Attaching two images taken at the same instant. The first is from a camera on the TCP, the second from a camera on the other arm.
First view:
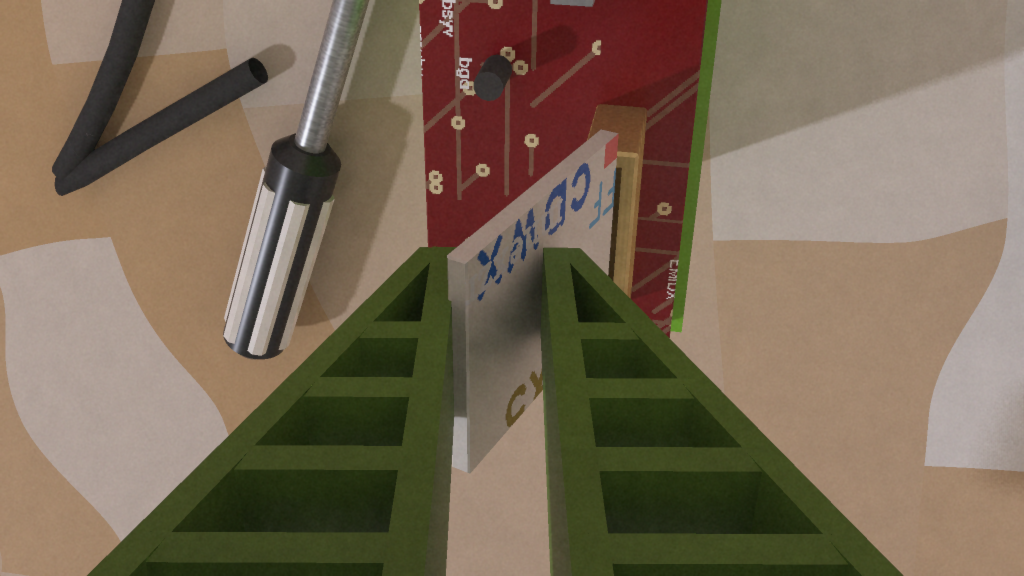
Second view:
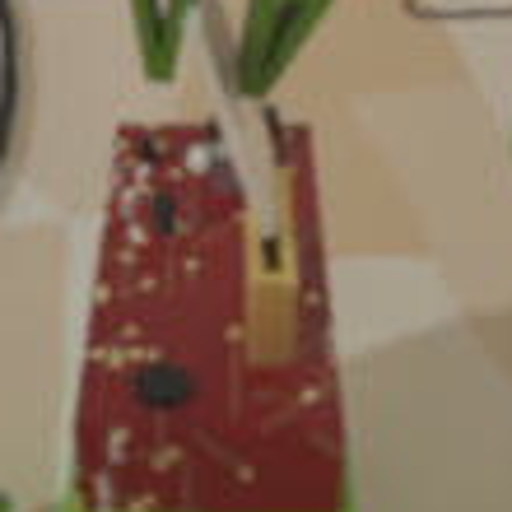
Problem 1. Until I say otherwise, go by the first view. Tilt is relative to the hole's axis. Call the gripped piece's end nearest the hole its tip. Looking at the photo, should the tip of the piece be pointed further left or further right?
It should be pointed further left.

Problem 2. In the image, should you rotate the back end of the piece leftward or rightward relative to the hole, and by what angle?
Rightward, 19°

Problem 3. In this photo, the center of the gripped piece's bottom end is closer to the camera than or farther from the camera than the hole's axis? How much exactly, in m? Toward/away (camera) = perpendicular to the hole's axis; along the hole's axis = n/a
closer, 0.0052 m
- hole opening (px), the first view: (603, 260)
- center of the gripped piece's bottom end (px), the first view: (603, 227)
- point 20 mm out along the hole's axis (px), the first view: (583, 358)
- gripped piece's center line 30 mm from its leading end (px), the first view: (469, 361)
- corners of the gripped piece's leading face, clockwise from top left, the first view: (601, 128), (619, 132), (605, 317), (589, 312)
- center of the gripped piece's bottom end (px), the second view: (268, 188)
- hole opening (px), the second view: (270, 218)
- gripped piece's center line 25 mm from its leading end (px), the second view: (211, 36)
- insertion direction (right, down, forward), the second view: [0.01, 0.88, 0.47]
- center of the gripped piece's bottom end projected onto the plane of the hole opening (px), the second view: (268, 198)
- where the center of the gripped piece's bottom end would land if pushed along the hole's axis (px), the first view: (605, 221)
